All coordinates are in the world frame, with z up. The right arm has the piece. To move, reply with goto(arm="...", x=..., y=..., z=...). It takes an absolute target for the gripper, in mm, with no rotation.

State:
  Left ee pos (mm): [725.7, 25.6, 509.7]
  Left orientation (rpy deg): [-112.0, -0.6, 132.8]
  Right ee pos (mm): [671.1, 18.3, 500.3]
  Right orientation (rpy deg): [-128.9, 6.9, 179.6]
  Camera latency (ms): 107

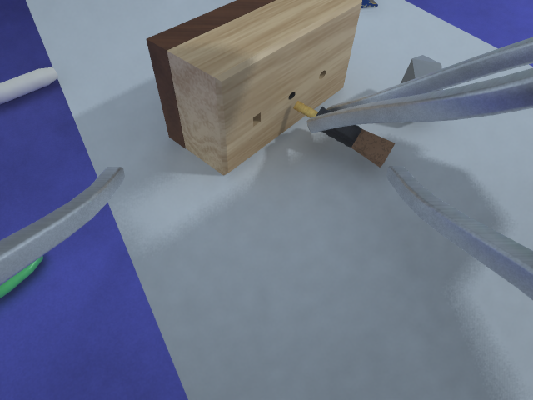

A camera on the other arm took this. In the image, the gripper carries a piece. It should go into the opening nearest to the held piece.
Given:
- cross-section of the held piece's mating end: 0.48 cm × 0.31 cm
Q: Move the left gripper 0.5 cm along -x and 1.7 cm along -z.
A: goto(arm="left", x=720.7, y=25.6, z=492.7)
